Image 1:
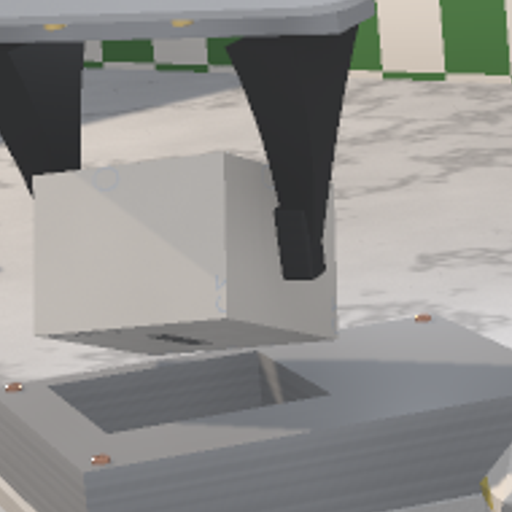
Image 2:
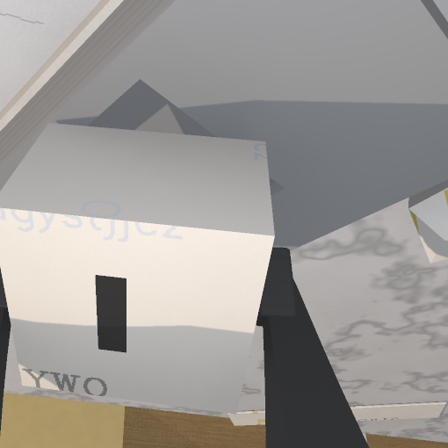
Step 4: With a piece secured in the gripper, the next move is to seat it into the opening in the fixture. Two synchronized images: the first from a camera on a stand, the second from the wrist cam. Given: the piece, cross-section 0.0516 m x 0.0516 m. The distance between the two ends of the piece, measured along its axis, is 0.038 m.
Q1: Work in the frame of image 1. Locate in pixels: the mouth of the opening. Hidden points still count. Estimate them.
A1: (185, 390)

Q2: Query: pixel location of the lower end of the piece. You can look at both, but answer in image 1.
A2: (188, 338)

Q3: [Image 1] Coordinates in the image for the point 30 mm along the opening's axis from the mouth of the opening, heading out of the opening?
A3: (173, 265)

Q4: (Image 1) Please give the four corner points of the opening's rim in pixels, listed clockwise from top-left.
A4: (46, 386), (257, 350), (332, 394), (107, 434)

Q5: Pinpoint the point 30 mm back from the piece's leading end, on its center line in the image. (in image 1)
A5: (186, 211)

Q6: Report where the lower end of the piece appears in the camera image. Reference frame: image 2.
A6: (151, 221)

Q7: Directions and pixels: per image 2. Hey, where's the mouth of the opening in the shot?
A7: (148, 188)

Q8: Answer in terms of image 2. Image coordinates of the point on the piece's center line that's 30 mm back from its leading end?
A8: (133, 298)

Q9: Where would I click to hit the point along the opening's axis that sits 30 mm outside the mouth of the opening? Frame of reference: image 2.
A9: (144, 282)

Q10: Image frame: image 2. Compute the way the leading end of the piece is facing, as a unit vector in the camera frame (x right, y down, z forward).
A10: [0.14, -0.59, 0.80]

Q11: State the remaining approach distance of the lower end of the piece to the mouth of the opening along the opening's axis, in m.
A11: 0.0123 m

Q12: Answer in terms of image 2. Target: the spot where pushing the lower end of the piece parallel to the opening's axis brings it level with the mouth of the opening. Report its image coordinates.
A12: (152, 186)

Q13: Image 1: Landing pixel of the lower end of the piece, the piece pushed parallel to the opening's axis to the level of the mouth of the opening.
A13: (193, 389)

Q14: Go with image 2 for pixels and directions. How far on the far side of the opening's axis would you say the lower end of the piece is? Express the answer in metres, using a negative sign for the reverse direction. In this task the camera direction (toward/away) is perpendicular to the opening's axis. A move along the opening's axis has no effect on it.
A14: -0.0013

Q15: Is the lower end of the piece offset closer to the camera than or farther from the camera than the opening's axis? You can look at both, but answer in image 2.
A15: Closer

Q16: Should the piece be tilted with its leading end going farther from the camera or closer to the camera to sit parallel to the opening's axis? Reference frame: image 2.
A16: Closer

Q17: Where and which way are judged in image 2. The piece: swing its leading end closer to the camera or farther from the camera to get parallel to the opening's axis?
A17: Closer

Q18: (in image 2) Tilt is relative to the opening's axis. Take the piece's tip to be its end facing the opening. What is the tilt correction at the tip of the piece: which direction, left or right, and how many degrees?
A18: Left, 6°

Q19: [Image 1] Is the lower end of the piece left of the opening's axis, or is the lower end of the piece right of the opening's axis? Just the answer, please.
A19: Right

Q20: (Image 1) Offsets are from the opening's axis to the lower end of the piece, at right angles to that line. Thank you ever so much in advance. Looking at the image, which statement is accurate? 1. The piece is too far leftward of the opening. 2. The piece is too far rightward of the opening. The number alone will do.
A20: 2
